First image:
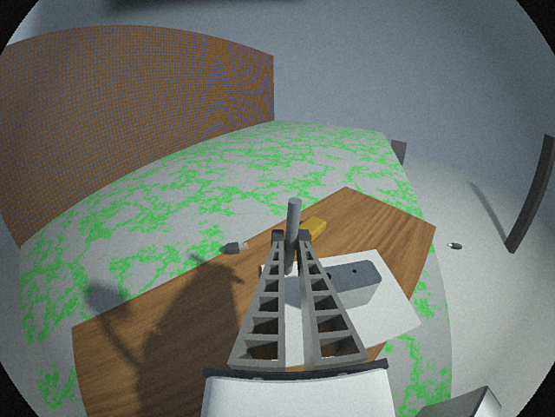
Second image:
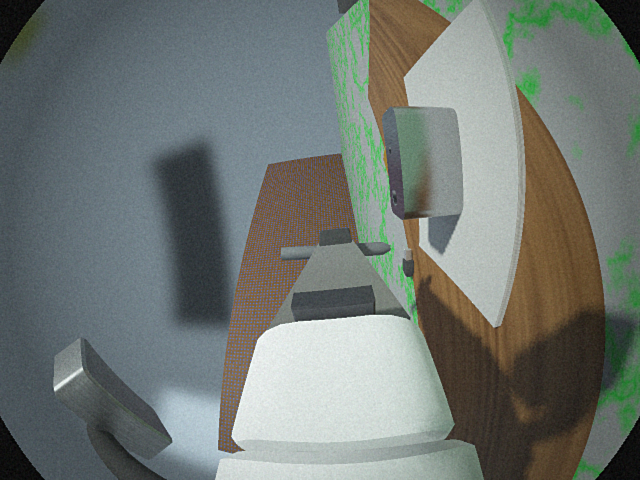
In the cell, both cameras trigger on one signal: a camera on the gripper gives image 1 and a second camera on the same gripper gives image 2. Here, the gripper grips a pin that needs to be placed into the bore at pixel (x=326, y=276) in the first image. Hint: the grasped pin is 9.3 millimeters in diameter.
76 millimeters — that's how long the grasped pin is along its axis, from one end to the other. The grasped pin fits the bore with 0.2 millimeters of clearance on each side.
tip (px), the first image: [286, 273]
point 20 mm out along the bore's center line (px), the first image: [329, 261]
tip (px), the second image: [390, 247]
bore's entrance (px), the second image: [394, 197]
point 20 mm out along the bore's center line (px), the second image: [363, 200]
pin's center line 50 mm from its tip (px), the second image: [318, 252]
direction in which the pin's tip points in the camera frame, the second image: [1.00, -0.06, -0.07]
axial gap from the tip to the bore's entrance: 3.1 mm
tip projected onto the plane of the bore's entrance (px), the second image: [394, 247]
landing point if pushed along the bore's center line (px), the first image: [286, 276]
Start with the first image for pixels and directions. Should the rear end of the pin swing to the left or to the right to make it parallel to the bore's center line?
left
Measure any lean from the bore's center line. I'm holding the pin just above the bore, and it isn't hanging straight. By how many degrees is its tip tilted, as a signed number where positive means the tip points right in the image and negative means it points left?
-3°
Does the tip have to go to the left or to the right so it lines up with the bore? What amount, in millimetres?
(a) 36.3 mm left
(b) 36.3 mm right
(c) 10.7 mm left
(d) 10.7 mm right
b
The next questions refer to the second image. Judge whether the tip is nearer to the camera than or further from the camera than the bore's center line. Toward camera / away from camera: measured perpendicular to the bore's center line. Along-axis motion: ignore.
further
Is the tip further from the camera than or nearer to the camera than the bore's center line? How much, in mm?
further, 16.3 mm
